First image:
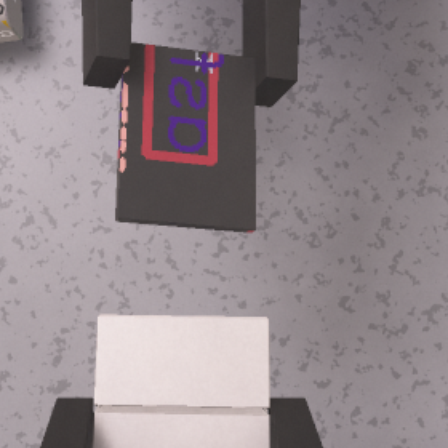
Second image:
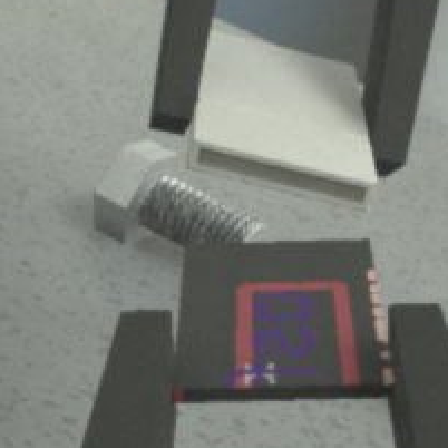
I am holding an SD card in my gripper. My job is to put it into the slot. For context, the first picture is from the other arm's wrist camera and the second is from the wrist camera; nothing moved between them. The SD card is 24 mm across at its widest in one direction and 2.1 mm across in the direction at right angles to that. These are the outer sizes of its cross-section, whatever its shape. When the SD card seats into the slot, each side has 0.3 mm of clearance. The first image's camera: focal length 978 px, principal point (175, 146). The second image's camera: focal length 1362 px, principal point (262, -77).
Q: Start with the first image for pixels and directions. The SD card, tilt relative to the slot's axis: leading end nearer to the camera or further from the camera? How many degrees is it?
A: 0°

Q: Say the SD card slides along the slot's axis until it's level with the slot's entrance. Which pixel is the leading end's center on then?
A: (184, 320)

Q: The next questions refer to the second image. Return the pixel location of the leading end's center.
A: (277, 247)

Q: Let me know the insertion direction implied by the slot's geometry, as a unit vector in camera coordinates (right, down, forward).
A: [-0.01, -0.26, 0.97]

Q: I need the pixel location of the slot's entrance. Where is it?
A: (281, 175)

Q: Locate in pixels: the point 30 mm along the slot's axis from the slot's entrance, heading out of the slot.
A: (287, 285)

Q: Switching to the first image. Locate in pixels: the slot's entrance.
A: (183, 317)

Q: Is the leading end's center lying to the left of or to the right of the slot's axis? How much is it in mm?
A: 0.2 mm right

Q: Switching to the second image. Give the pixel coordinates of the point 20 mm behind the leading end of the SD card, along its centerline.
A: (280, 332)

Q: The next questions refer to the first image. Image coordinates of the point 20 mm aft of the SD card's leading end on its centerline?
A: (188, 114)

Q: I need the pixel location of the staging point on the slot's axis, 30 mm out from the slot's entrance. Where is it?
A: (186, 140)

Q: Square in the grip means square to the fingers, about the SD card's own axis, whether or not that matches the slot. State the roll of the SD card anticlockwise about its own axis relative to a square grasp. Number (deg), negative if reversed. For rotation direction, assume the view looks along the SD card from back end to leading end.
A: 0

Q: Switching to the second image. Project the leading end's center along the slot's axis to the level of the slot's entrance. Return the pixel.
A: (275, 193)

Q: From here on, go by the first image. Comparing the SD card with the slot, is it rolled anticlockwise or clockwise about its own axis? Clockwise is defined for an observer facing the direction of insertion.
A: Anticlockwise

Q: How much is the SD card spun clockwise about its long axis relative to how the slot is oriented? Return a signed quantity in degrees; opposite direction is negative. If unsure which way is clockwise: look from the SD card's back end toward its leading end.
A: -16

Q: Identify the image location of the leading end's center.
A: (186, 226)

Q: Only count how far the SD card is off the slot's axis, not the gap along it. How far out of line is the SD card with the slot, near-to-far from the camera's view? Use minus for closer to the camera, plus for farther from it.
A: +2.8 mm

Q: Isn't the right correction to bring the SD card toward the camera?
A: Yes
